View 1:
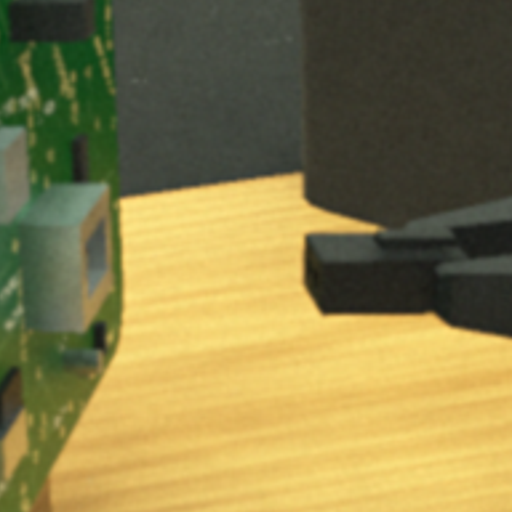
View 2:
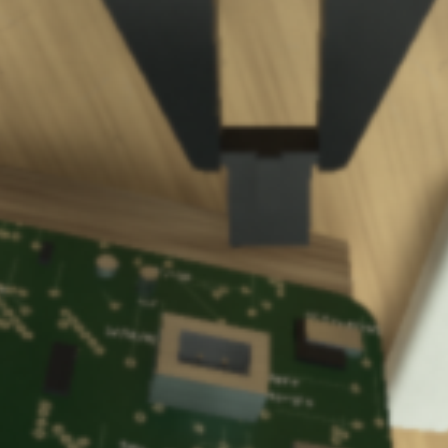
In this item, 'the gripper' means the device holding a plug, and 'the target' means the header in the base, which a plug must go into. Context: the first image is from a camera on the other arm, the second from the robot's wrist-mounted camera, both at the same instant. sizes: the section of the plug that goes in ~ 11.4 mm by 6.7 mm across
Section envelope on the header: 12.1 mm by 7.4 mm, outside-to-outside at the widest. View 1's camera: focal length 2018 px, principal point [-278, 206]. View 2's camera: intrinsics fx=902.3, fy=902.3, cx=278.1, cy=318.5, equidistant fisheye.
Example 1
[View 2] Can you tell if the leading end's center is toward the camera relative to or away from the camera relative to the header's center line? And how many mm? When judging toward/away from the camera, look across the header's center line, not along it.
Away, 1 mm
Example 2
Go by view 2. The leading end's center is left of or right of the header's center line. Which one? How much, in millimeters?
Right, 2 mm
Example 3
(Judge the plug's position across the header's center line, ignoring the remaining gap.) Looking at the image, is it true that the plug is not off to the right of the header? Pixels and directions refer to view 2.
No
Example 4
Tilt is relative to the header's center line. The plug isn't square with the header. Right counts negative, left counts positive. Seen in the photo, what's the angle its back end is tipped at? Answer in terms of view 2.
17°
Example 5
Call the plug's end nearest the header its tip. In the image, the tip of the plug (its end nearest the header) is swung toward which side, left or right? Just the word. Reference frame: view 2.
right
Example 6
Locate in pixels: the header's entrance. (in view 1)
[96, 256]
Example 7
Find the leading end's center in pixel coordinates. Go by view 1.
[311, 273]
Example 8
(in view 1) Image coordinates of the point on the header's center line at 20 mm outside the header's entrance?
[263, 260]
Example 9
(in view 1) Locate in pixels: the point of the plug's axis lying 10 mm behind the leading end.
[398, 272]
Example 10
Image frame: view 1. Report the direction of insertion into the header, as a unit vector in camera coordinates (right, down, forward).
[-0.93, -0.01, 0.37]
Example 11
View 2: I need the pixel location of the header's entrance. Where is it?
[214, 352]
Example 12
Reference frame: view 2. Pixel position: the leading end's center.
[269, 234]
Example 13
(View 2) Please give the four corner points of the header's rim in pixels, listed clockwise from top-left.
[180, 329], [251, 343], [250, 376], [176, 362]
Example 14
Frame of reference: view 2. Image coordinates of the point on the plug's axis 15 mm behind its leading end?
[269, 145]
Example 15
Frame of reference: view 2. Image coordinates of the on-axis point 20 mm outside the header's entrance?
[247, 264]
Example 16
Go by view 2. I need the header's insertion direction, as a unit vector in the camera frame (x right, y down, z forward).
[-0.29, 0.68, 0.68]
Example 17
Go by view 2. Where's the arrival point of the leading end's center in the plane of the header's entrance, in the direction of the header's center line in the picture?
[225, 350]
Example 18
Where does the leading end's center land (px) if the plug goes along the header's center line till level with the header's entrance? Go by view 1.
[94, 268]
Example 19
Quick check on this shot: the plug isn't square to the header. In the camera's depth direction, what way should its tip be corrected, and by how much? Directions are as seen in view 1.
Away from the camera, 16°
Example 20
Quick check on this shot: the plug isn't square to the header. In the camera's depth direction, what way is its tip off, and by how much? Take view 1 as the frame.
Toward the camera, 16°
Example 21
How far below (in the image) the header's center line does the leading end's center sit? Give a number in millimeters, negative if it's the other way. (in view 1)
1
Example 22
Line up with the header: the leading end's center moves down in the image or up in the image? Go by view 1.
Up
